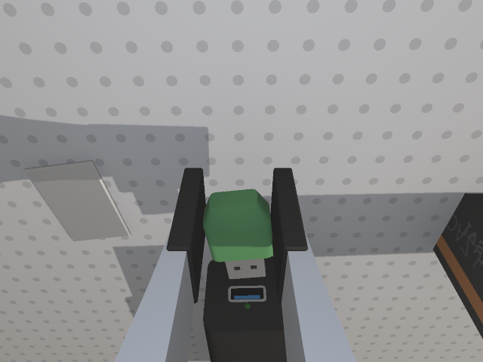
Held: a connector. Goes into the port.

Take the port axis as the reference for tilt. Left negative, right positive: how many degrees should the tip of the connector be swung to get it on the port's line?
-6°
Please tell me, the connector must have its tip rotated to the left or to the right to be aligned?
To the left.
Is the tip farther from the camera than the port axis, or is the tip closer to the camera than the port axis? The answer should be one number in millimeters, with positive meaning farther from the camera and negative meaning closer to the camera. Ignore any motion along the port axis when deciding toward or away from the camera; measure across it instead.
-4.2
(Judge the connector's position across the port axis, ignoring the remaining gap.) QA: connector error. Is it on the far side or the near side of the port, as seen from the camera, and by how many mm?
Near side, 4.2 mm
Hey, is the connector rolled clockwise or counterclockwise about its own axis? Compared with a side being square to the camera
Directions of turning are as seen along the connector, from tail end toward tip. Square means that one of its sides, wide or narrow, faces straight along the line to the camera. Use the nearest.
Clockwise
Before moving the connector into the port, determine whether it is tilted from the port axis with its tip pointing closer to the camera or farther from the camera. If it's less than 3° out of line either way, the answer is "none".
none
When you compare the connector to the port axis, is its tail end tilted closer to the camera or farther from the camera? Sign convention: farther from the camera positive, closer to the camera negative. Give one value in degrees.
0
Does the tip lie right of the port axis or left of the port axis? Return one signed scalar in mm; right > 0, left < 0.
0.3
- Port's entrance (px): (247, 293)
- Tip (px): (247, 272)
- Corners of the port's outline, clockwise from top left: (230, 288), (263, 287), (263, 299), (230, 299)
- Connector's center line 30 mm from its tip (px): (235, 207)
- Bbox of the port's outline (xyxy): [230, 287, 263, 299]
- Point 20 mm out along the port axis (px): (246, 260)
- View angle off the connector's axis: 36°
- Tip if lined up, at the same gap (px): (246, 262)
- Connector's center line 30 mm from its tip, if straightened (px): (245, 207)
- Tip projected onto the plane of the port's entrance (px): (248, 303)
